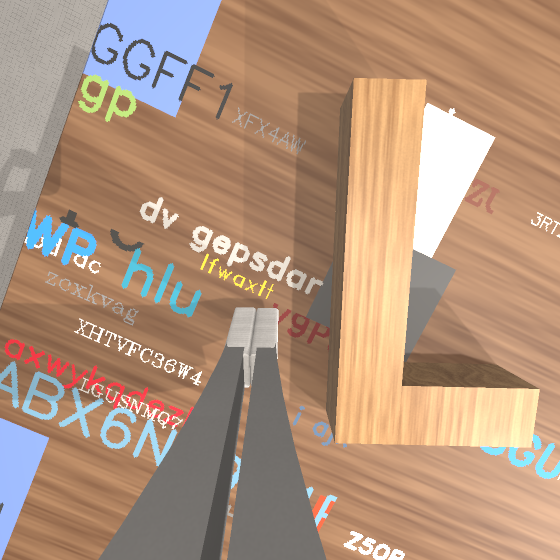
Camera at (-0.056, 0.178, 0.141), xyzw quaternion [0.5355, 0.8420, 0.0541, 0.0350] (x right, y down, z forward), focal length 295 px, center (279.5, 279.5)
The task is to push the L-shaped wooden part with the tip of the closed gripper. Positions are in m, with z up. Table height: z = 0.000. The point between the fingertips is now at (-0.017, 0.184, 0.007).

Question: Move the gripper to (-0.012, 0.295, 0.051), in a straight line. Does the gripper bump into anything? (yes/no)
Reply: yes

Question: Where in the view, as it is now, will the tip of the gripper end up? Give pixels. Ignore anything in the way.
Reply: (536, 503)

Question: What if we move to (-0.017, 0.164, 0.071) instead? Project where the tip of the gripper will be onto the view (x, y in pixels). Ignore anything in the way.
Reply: (161, 358)

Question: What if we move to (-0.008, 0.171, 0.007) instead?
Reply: (223, 329)

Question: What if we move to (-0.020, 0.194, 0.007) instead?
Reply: (278, 325)

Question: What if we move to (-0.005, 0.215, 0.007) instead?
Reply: (304, 370)

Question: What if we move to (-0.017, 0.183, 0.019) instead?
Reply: (253, 328)
